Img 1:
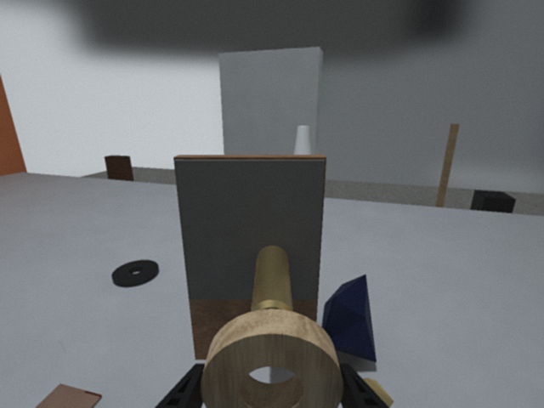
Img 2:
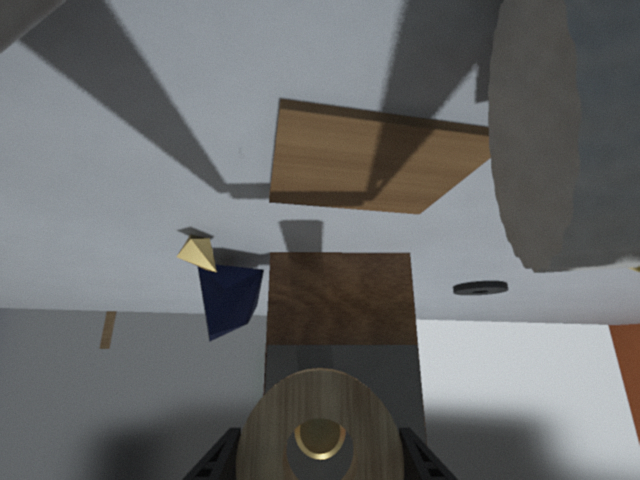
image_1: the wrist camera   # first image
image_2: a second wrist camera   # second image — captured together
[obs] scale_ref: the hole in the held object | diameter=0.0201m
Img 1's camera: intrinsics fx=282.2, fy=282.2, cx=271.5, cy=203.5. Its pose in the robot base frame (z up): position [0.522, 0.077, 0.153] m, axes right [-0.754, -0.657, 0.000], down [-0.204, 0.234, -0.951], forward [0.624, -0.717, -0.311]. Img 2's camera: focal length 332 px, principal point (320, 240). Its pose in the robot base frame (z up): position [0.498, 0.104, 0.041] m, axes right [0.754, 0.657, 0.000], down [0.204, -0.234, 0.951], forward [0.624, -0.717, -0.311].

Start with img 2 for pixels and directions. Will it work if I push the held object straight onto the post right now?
Yes. It's lined up and straight, so guide it straight on.
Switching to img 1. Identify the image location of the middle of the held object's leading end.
(272, 361)
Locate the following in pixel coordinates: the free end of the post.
(271, 321)
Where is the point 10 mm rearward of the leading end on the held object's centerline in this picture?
(272, 388)
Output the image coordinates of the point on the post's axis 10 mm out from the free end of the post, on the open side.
(271, 339)
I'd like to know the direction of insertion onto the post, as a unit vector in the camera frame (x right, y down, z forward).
[0.01, -0.31, 0.95]
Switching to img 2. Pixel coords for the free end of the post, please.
(320, 431)
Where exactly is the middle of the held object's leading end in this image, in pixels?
(319, 448)
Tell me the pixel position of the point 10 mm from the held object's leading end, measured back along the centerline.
(319, 458)
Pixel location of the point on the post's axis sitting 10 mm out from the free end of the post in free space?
(320, 438)
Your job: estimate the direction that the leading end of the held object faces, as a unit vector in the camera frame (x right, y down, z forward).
[0.00, 0.31, 0.95]
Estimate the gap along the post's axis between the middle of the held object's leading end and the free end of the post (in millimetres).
20.4 mm
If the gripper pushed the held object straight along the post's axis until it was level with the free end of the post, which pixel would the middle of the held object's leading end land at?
(319, 431)
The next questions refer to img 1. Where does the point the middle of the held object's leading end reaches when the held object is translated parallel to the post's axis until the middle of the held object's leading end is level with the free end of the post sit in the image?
(272, 320)
